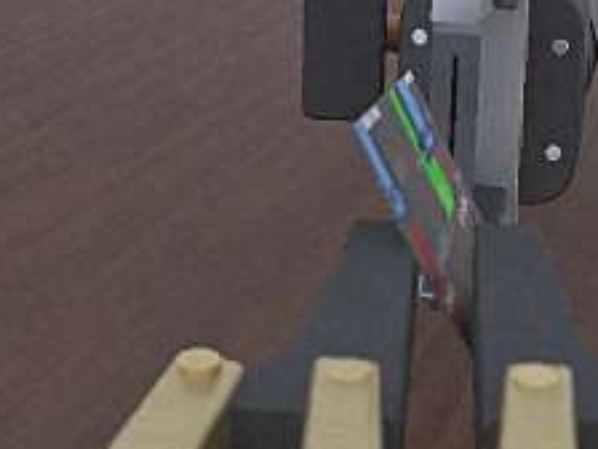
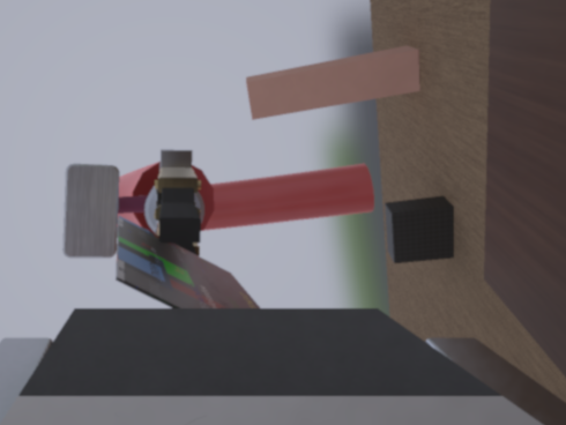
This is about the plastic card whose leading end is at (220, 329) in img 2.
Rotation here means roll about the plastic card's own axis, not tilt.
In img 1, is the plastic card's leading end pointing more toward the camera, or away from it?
Away
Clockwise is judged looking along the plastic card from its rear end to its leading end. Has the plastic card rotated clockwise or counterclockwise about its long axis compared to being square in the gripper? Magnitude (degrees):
Counterclockwise, 27°
